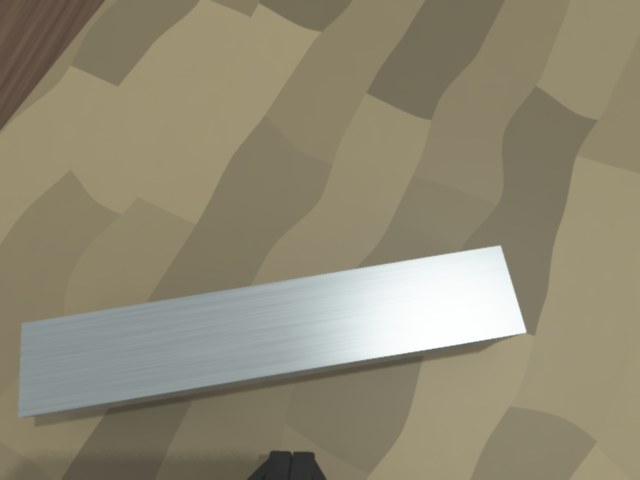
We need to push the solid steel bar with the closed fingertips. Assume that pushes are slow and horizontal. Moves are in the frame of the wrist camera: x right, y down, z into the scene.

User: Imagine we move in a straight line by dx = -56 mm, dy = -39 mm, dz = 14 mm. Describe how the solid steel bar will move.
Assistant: It slides, and turns clockwise by about 20° (seen from above).

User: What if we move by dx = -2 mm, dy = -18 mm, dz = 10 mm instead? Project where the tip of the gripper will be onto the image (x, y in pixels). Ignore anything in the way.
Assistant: (287, 391)
